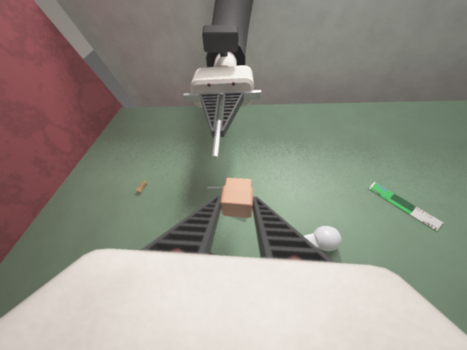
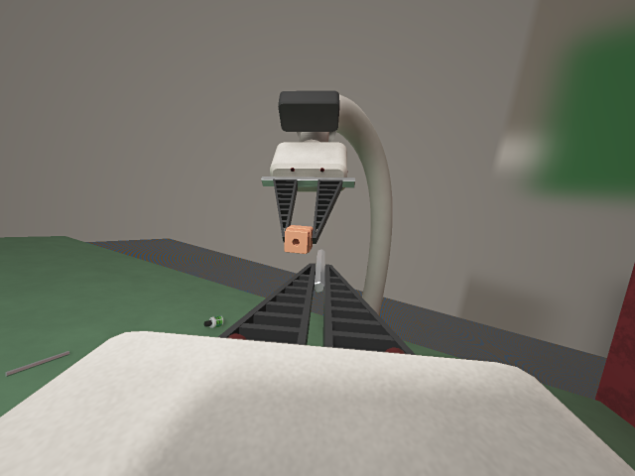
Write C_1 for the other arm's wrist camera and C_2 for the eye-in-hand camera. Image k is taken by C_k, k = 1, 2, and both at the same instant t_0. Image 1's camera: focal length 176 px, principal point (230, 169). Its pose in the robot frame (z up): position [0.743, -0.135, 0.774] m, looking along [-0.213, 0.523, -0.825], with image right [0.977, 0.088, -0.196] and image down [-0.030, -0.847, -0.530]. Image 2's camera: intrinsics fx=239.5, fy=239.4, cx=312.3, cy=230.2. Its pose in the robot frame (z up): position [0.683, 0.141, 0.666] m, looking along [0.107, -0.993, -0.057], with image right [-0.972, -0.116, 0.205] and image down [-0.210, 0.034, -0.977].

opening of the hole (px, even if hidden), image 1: (239, 185)
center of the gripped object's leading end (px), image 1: (215, 157)
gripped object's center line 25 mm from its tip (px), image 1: (216, 141)
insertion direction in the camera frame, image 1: [-0.11, 0.77, -0.63]
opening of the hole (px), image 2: (295, 242)
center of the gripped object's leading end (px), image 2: (321, 252)
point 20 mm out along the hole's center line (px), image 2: (290, 247)
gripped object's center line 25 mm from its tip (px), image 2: (320, 263)
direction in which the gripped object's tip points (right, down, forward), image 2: [0.05, -0.19, 0.98]
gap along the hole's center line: 29.7 mm
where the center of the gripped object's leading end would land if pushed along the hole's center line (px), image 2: (324, 244)
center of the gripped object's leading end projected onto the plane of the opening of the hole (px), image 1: (209, 182)

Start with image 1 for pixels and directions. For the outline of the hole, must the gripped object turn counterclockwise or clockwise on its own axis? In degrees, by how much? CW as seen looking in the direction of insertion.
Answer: Hard to tell from this view: somewhere between 52.0 degrees clockwise and 18.0 degrees clockwise. I'd look again from closer, or from another side.

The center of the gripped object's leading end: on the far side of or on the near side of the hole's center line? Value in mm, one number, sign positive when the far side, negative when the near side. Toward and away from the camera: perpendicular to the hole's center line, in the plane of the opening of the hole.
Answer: 3.6

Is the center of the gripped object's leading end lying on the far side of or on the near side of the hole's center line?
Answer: far side

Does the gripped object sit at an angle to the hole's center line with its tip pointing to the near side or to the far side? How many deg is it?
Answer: 2.2 degrees to the near side

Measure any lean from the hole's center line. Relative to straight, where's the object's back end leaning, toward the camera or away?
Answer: It's leaning away from the camera.
